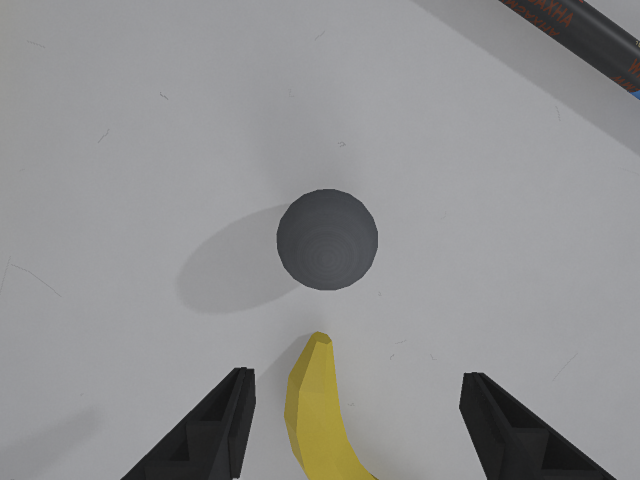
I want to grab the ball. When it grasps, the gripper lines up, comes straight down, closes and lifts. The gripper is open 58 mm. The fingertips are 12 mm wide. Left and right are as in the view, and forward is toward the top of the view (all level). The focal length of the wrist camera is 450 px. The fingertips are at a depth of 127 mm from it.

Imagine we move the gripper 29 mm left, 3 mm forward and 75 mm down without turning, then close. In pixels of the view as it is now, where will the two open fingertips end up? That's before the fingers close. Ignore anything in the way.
(215, 270) and (347, 272)

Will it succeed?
No.
